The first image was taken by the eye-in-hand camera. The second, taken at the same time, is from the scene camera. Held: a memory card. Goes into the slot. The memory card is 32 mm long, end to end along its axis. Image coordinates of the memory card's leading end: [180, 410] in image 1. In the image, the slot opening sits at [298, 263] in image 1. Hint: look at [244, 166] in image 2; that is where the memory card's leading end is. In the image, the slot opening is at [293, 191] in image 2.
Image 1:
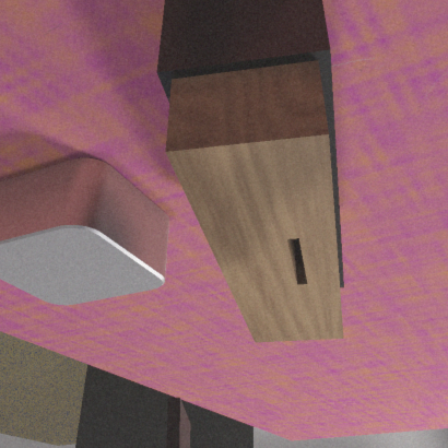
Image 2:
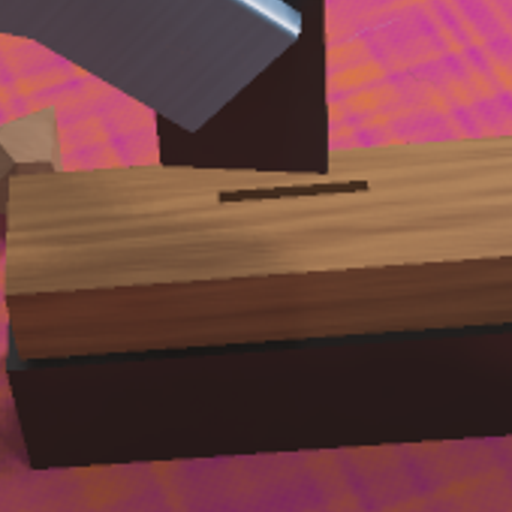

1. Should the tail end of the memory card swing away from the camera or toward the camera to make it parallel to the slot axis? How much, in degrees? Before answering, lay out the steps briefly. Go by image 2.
Leading end at [244, 166]
10 mm back along its center line: [241, 113]
If it were straight, that would be at [239, 115]
The difference has a component of 1.5 px away from the camera
At about 4.99 px/mm, that's 1.5 / 4.99 = 0.3 mm
Its tail end leans asin(0.3 / 10) = 2° that way, so its leading end points toward the camera
=> Toward, 2°
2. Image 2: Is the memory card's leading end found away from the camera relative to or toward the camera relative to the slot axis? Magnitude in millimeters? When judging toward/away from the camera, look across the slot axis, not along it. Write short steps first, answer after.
Image 2: leading end at [244, 166], slot at [293, 191]
Image 1: leading end at [180, 410], slot at [298, 263]
Let g be the gap along the axis, d the offset away from image 2's camera, and s the offset to the right in image 2
s ≈ -7.0 mm
In image 2 it looks 4.1 mm out along the axis: 0.7 g + 0.72 d + 0.01 s = 4.1
In image 1 it looks -24.0 mm across the axis (right is positive): 1.0 d + 0.06 s = -24.0
Solving: g = 30.2 mm, d = -23.6 mm
=> Toward, 23.6 mm
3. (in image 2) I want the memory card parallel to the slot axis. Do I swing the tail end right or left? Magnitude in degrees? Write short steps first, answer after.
Leading end at [244, 166]
10 mm back along its center line: [241, 113]
If it were straight, that would be at [239, 115]
The difference has a component of 1.5 px right
At about 7.19 px/mm, that's 1.5 / 7.19 = 0.2 mm
Its tail end leans asin(0.2 / 10) = 1° that way, so its leading end points left
=> Left, 1°
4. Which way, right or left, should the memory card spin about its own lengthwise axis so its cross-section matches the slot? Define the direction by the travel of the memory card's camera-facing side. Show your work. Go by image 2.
Across its leading end, its midline runs from [161, 162] to [328, 170]
Matched to the slot, that would run from [160, 171] to [328, 160]
So it's rolled about 9° left
=> Right
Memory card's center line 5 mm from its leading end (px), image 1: [179, 441]
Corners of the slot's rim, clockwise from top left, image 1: [287, 239], [299, 238], [307, 284], [297, 284]
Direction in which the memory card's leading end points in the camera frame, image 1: [-0.02, -0.79, 0.61]
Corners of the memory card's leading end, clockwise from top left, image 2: [163, 157], [328, 165], [327, 175], [160, 167]
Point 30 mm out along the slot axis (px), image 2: [283, 53]
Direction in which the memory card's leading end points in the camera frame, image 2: [0.07, 0.65, 0.75]
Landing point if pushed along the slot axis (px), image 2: [257, 304]
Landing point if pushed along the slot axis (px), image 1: [187, 257]
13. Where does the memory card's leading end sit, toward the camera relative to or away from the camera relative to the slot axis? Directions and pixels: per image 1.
Toward
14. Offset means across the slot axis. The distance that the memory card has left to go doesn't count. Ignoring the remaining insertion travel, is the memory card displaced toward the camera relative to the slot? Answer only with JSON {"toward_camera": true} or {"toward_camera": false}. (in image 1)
{"toward_camera": true}
